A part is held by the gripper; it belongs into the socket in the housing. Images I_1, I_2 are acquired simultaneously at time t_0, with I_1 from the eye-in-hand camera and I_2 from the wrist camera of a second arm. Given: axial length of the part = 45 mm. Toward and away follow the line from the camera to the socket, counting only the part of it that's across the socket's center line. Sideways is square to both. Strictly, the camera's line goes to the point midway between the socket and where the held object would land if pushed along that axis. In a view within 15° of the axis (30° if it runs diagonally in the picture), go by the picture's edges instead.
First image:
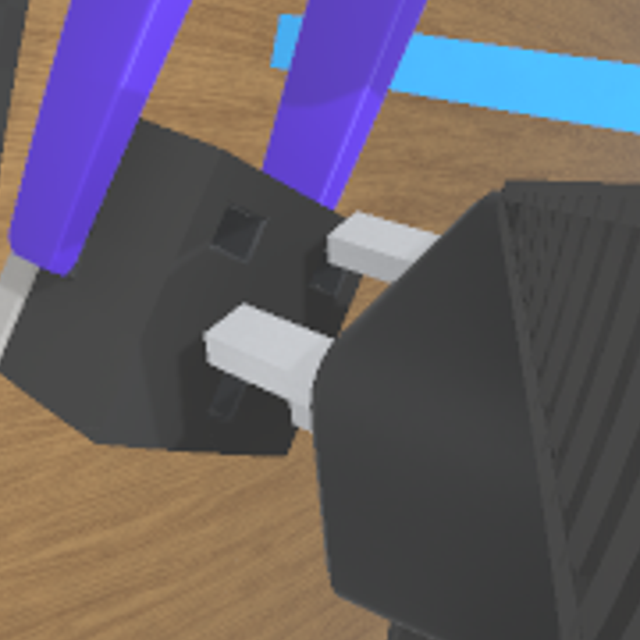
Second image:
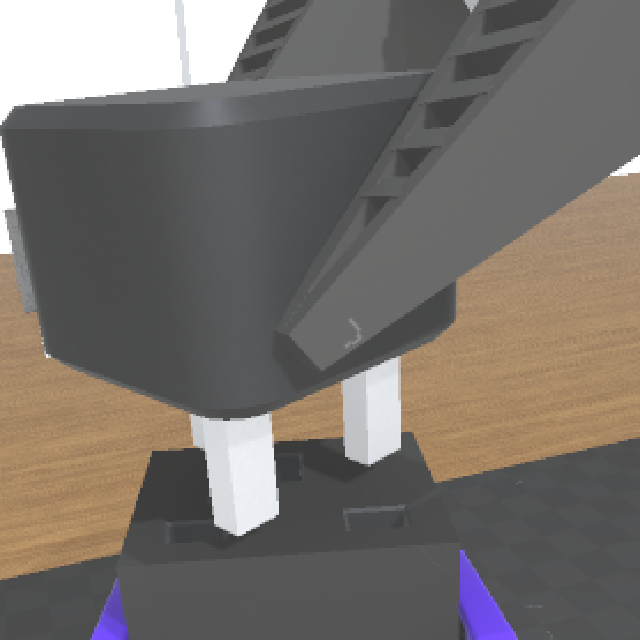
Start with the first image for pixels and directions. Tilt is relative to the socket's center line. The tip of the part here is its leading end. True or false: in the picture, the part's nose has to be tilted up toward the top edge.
True

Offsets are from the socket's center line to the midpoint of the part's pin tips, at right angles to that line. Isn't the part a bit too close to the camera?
No

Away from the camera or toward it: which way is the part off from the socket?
away

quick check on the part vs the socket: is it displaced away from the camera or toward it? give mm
away from the camera, 3 mm

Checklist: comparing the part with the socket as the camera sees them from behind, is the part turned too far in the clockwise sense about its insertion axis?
No
